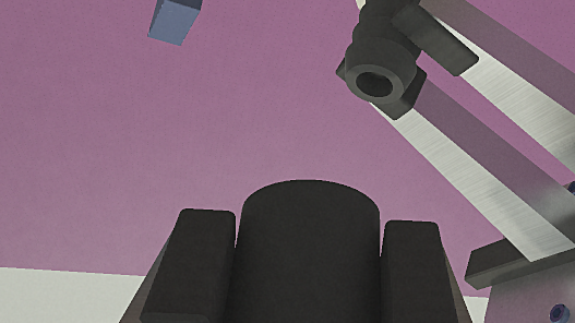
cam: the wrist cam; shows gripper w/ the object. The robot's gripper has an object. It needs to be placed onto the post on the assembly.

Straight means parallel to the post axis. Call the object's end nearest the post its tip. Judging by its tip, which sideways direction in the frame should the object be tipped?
Right
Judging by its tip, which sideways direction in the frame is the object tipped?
Left
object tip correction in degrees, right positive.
12.9
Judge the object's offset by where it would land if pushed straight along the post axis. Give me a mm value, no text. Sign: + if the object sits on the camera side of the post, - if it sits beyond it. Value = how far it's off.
4.7
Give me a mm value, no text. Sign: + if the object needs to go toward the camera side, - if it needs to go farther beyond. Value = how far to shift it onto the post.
-4.7
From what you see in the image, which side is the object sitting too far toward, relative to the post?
The left
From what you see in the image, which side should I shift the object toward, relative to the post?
The right
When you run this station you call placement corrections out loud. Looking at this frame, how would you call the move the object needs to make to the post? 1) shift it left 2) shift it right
2
